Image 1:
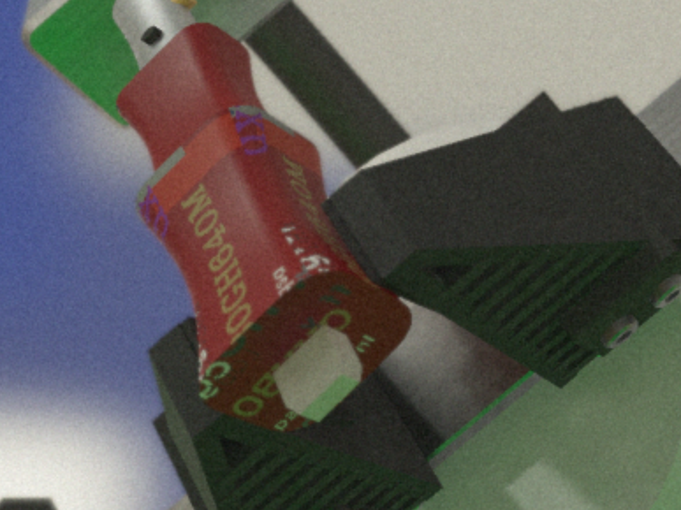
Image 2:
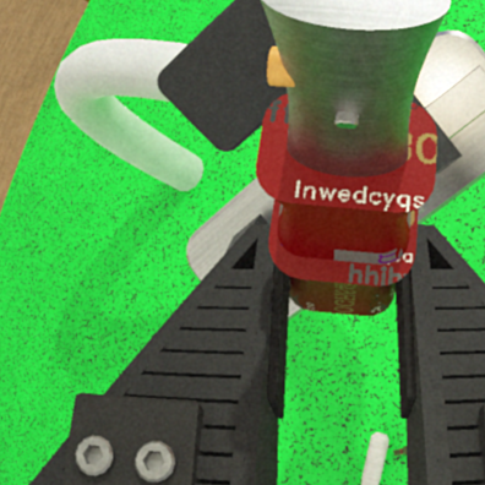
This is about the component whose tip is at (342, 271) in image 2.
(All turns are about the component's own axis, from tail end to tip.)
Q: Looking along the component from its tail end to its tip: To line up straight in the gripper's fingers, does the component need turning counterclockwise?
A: yes
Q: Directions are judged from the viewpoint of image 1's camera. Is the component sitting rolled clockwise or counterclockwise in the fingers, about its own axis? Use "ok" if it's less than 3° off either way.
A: counterclockwise
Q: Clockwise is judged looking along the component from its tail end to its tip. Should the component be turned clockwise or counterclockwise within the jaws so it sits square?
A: counterclockwise
